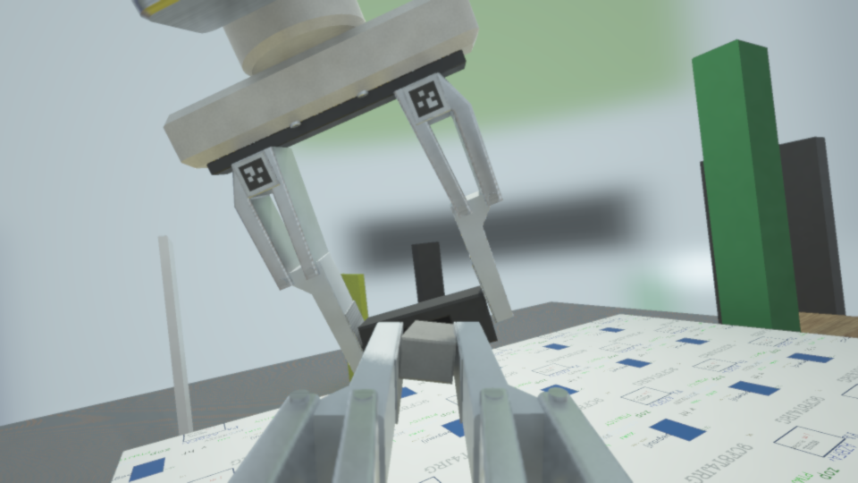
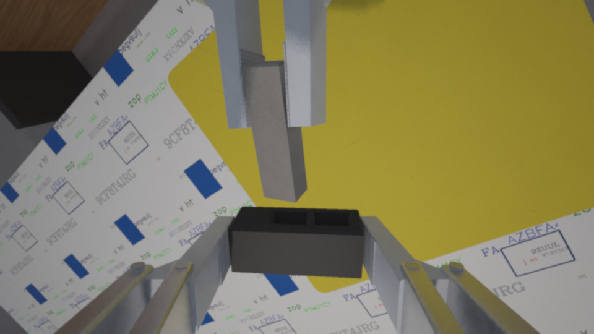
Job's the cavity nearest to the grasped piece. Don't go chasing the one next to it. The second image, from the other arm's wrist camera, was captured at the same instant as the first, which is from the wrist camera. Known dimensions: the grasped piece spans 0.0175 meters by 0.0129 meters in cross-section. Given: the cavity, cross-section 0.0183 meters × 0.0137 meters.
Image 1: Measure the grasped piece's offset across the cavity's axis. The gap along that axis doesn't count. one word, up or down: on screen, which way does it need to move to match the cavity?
down
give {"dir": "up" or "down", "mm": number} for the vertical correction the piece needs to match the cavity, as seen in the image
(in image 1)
{"dir": "down", "mm": 2.6}
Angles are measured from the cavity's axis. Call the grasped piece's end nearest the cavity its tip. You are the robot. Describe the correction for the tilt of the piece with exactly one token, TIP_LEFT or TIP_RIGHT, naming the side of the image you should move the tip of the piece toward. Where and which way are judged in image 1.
TIP_RIGHT
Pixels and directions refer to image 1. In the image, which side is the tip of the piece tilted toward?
Left
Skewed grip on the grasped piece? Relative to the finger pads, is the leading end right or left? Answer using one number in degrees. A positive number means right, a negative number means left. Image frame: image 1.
3
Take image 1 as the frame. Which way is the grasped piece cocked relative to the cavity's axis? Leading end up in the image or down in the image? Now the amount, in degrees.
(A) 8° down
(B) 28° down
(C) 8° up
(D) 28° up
A
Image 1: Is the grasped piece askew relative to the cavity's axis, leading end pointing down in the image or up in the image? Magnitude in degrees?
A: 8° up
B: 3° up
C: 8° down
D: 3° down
C
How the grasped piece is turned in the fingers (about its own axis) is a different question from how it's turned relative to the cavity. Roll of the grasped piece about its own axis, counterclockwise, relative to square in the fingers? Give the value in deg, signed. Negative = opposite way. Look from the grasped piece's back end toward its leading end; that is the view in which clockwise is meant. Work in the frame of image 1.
-6
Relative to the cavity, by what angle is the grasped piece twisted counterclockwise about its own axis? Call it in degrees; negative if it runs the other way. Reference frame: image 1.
-22
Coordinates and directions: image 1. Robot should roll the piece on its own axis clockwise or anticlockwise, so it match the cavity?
anticlockwise
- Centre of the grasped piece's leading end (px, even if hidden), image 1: [433, 336]
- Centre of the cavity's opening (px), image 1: [435, 334]
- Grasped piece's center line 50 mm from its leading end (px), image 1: [428, 354]
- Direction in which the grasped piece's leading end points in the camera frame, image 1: [0.04, 0.10, 0.99]
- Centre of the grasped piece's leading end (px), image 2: [286, 194]
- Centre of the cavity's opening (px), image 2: [288, 216]
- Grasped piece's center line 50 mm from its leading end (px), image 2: [271, 91]
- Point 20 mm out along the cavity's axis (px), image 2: [287, 180]
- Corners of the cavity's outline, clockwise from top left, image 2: [273, 209], [307, 210], [305, 224], [269, 222]
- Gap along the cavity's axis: 13.8 mm
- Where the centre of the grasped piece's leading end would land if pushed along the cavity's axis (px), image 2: [286, 218]
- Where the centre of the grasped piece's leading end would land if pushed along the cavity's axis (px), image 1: [435, 329]
